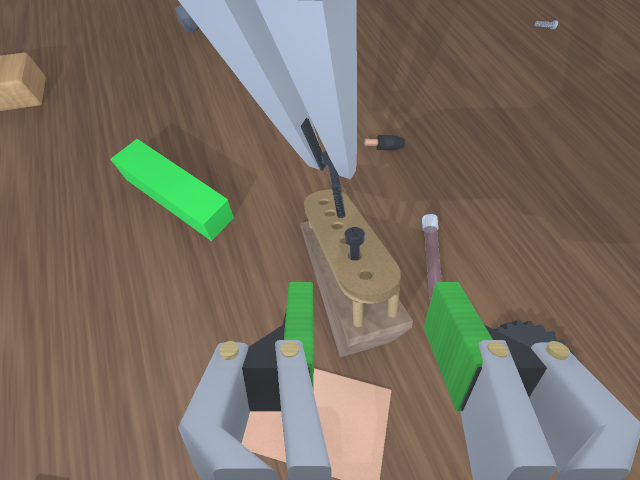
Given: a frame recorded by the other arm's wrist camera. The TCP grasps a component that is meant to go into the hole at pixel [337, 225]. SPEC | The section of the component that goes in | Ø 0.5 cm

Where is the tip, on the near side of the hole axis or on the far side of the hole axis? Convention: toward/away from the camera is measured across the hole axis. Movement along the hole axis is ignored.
Far side
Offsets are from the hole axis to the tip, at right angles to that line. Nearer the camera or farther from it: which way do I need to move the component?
Nearer the camera.
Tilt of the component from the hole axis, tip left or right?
Right
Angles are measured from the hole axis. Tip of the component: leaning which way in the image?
Right
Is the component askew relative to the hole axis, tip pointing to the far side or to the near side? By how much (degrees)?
3° to the near side
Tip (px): (341, 215)
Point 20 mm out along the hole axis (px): (335, 194)
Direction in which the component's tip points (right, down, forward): [0.20, 0.81, 0.56]
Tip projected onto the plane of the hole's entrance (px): (341, 221)
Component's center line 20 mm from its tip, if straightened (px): (339, 184)
